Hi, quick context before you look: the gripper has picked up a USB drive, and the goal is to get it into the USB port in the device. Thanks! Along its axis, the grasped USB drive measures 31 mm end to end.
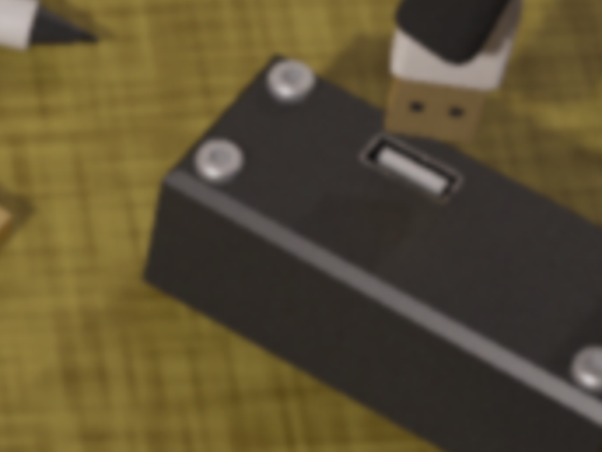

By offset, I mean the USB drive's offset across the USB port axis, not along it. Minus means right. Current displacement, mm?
-0.8 mm

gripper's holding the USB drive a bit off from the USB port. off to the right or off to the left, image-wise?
to the right

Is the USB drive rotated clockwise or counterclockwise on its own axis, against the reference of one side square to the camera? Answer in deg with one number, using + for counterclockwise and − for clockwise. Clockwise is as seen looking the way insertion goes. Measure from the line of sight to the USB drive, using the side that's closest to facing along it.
7.3

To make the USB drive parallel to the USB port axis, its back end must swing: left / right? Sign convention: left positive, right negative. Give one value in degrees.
0.0

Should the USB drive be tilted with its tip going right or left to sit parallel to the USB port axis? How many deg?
0.0 degrees

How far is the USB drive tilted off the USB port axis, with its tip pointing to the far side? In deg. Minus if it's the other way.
0.0

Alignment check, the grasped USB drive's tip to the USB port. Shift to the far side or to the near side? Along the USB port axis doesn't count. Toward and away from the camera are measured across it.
Near side

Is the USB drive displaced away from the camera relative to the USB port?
Yes

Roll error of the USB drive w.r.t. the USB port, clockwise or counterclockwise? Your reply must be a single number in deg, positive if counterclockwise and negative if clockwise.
27.0

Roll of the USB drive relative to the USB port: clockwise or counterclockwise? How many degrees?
Counterclockwise, 27.0 degrees
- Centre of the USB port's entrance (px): (411, 168)
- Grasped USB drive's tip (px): (429, 125)
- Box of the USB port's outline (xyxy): [362, 135, 460, 201]
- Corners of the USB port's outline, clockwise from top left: (381, 135), (460, 178), (441, 201), (362, 158)
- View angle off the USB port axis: 42.6 degrees
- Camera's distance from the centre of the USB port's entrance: 52.6 cm
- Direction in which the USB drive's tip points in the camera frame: [0.01, 0.52, 0.86]
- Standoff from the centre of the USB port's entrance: 6.3 mm
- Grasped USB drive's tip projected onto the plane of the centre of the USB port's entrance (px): (421, 157)
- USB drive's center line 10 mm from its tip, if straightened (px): (443, 74)
